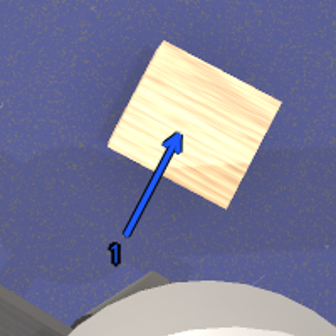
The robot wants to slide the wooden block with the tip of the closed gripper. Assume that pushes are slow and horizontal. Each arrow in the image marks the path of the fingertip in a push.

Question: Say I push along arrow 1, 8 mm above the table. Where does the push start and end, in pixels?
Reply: From [126, 233] to [178, 135]

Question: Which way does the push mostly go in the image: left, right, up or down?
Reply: up

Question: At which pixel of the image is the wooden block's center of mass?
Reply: [188, 123]

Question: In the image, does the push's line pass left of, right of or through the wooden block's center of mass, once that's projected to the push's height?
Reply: Through it

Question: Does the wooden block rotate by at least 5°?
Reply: No.
